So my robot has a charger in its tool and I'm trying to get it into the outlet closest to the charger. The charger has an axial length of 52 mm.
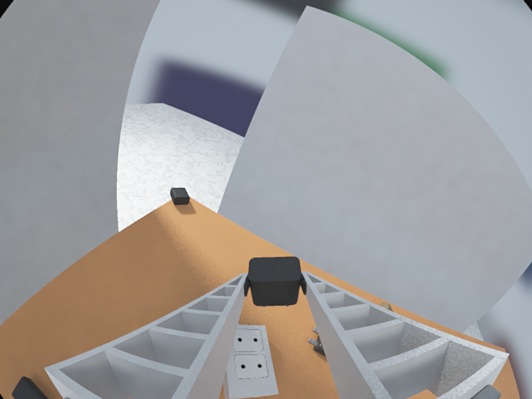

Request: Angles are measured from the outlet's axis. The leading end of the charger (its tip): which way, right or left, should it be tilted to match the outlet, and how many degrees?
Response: Left, 25°
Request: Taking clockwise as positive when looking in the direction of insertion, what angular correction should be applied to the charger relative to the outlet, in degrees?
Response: -9°
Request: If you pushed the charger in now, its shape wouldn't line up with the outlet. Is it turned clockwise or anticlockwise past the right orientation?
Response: It's turned clockwise past it.
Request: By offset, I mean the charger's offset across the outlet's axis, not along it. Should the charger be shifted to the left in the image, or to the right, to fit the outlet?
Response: It should be shifted to the right.
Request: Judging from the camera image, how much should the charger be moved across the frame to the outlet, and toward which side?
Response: 6 mm toward the right
